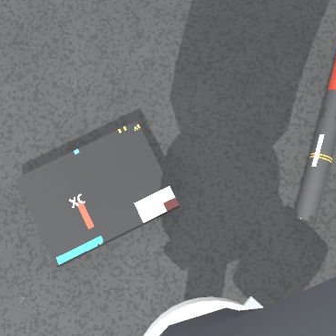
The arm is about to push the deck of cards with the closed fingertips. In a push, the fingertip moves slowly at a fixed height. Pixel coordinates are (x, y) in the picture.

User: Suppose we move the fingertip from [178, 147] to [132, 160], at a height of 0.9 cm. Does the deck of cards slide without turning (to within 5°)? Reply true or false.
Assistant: false
